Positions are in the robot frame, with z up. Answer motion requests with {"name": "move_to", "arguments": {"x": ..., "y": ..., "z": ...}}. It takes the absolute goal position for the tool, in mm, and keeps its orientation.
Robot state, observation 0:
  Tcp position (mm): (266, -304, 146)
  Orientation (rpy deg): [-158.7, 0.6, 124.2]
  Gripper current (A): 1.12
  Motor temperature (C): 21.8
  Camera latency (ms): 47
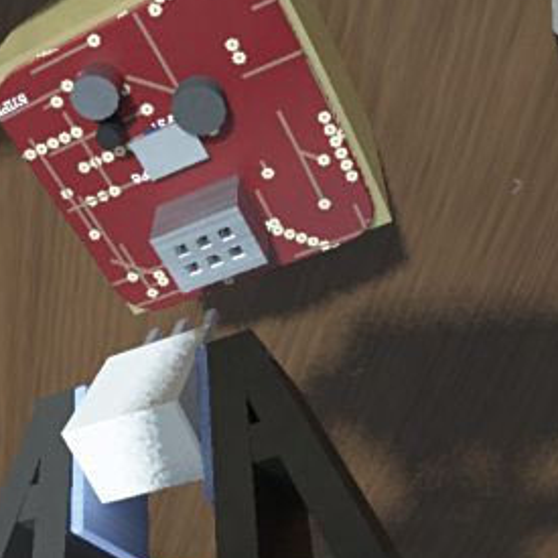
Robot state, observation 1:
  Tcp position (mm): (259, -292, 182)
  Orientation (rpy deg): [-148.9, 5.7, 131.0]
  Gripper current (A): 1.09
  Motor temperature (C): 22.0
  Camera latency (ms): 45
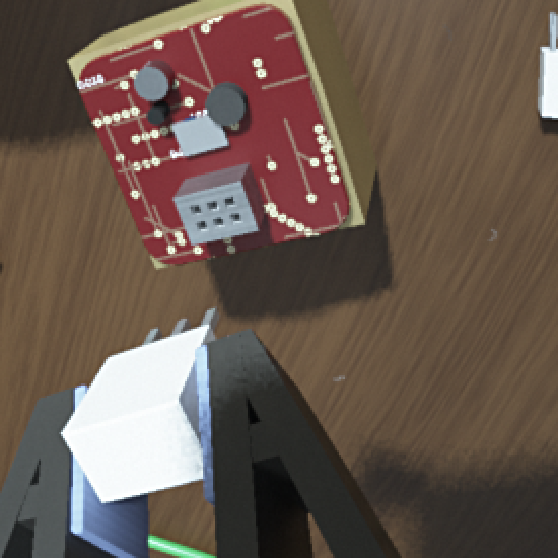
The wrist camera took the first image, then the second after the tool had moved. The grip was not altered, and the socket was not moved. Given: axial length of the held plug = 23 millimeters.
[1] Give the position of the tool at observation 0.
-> (266, -304, 146)
